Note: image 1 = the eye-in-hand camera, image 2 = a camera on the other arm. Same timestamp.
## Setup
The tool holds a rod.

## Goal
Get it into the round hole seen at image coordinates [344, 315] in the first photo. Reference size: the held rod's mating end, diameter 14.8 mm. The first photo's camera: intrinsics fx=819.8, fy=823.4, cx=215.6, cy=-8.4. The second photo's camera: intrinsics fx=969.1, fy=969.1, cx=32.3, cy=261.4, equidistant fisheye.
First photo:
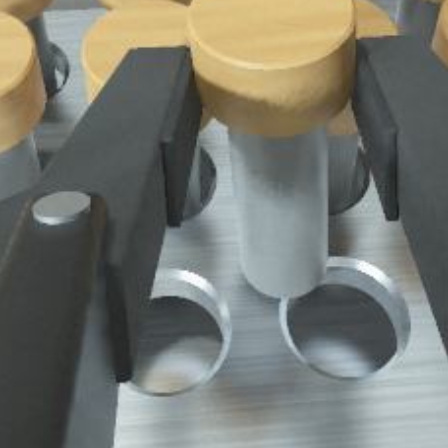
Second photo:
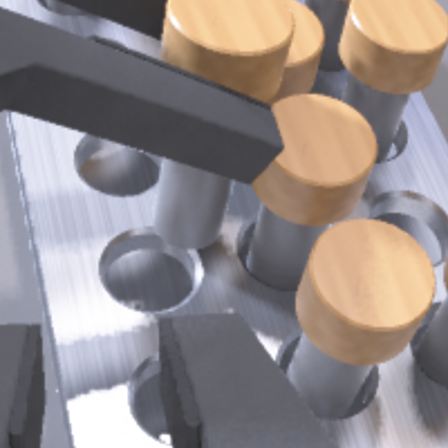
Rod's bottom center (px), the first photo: (284,259)
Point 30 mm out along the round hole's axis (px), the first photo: (366,210)
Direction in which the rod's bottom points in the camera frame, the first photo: [0.08, 0.79, 0.61]
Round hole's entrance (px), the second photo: (150,268)
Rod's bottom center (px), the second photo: (187,222)
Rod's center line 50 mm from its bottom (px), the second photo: (227,34)
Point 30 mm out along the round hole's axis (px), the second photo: (160,178)
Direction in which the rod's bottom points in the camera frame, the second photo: [-0.03, 0.62, 0.78]
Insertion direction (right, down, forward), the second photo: [0.04, 0.55, 0.83]
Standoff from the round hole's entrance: 2 mm
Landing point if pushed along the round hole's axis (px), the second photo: (186,227)
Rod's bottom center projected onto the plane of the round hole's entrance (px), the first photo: (283,265)
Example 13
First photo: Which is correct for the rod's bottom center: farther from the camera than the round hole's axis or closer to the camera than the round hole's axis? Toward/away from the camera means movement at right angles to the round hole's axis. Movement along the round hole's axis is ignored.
Farther
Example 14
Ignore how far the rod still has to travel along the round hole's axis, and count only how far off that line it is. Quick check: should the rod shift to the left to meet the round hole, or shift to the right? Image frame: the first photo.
It should shift to the right.
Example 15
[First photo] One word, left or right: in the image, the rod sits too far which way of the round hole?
left
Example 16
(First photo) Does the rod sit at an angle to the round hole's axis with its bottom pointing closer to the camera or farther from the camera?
Closer
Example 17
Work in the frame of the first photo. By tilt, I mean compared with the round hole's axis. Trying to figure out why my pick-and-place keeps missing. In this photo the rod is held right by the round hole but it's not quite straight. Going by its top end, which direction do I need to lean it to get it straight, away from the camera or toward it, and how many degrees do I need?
Toward the camera, 2.9°
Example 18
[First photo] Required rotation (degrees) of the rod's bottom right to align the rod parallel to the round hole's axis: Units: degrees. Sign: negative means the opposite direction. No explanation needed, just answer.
-5.4
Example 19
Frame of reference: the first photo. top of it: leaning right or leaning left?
left
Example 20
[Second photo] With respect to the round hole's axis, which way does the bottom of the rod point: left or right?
Left
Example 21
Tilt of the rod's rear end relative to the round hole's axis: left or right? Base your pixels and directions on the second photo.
Right
